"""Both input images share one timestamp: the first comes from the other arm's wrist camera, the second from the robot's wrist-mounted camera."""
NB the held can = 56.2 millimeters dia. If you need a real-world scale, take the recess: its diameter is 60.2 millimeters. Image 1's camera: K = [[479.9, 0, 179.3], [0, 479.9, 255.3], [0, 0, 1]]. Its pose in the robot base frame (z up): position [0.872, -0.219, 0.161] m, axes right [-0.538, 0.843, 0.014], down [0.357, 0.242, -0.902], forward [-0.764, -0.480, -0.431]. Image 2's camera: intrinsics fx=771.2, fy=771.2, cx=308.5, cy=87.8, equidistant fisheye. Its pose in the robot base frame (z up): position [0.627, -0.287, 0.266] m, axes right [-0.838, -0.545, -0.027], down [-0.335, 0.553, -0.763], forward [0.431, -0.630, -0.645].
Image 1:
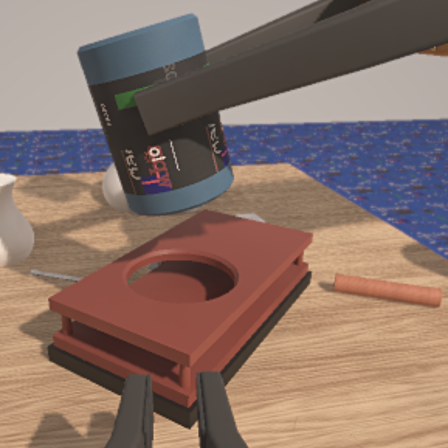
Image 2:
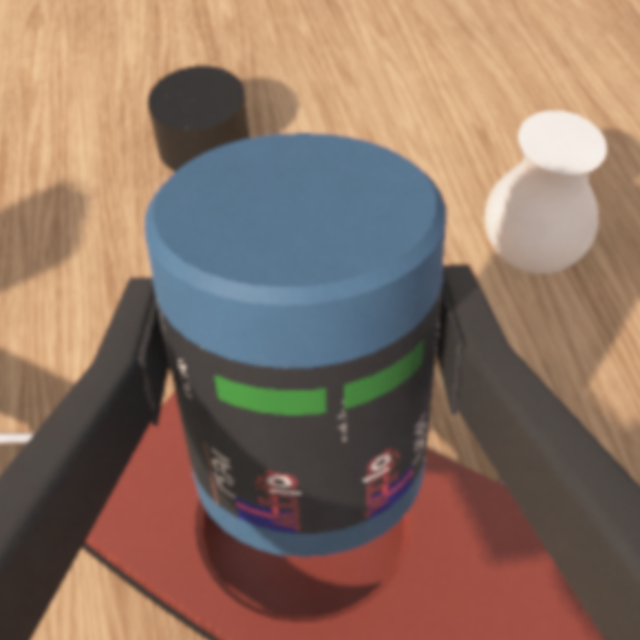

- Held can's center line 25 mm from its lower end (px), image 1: (168, 147)
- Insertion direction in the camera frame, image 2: [0.03, 0.76, 0.65]
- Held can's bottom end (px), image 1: (181, 193)
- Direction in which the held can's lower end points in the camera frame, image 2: [0.03, 0.91, 0.41]
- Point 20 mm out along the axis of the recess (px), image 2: (300, 499)
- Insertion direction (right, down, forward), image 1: [-0.01, 0.90, 0.43]
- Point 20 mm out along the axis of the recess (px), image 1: (181, 240)
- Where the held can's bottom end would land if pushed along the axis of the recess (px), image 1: (180, 270)
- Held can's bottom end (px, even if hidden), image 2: (309, 466)
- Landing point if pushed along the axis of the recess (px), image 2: (313, 519)
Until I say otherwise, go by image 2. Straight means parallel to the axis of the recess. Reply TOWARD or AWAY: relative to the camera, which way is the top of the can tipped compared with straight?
AWAY
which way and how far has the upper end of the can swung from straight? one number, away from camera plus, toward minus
+16°
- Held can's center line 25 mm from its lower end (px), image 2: (305, 400)
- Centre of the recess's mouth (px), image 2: (302, 520)
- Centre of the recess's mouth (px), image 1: (180, 273)
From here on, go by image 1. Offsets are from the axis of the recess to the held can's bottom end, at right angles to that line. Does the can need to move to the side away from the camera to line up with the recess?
No
